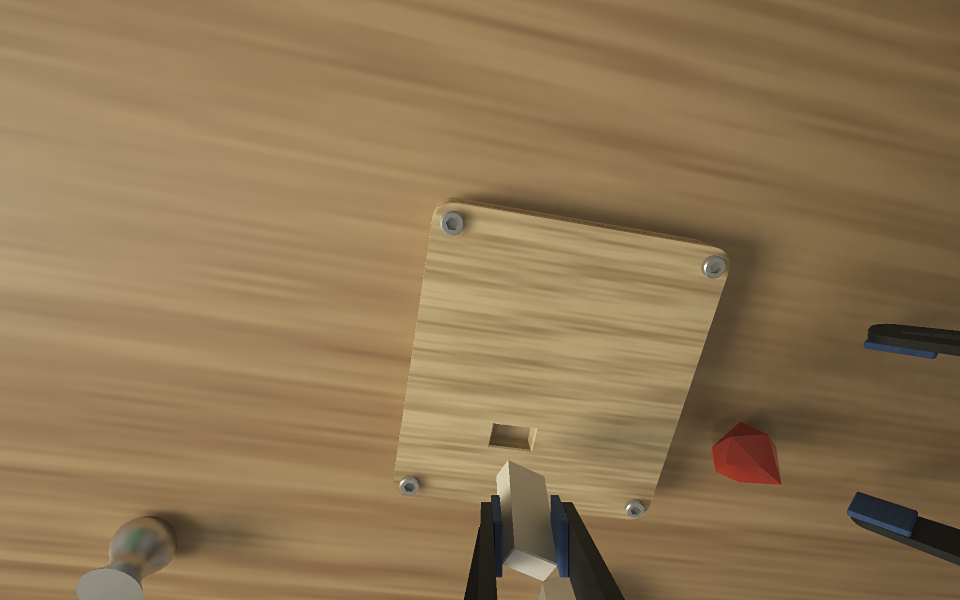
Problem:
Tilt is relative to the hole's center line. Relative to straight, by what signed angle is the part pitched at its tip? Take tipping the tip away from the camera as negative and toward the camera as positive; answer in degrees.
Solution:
+4°
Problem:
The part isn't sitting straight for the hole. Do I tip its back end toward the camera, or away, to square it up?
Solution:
Toward
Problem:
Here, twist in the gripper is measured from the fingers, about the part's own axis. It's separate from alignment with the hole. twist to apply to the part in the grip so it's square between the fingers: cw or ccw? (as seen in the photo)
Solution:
ccw
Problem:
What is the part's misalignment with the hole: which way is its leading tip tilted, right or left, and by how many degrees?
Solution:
Right, 5 degrees
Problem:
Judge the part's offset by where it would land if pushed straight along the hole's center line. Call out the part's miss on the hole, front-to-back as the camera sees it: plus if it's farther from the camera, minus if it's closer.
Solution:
+2.6 mm
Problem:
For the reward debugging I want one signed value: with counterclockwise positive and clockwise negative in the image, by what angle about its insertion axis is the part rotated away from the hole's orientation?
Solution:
-19°
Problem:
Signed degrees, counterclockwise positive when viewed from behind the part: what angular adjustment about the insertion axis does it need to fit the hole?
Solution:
+19
